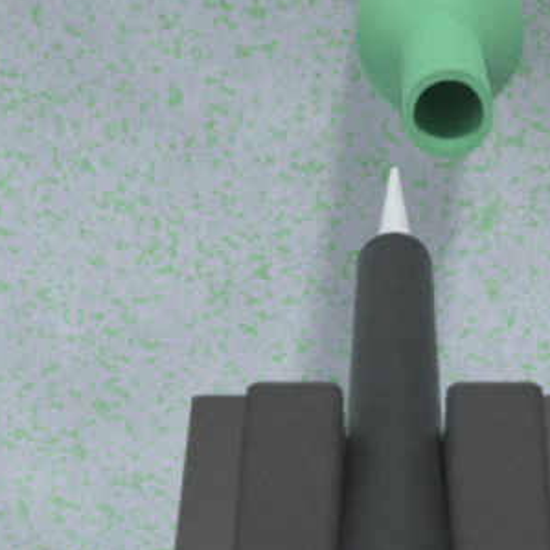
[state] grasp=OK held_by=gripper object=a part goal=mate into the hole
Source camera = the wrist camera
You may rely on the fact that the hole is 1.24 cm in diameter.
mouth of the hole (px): (448, 114)
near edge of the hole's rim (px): (446, 79)
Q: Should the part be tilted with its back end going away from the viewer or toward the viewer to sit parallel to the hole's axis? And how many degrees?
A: 0°
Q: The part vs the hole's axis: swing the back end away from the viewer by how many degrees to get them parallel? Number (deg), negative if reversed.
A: 0
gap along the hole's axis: 34.5 mm
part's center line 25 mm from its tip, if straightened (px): (394, 239)
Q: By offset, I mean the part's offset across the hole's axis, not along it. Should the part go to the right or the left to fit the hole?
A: It should go to the right.
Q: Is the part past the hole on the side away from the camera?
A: No
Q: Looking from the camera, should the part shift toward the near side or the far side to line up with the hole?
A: Far side
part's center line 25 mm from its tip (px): (394, 239)
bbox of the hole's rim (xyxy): [413, 79, 483, 148]
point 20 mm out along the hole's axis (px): (453, 155)
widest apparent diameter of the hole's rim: 71 px
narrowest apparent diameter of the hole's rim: 68 px
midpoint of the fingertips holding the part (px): (394, 437)
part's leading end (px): (394, 170)
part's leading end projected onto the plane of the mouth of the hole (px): (394, 98)
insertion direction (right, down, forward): [0.00, -0.54, 0.84]
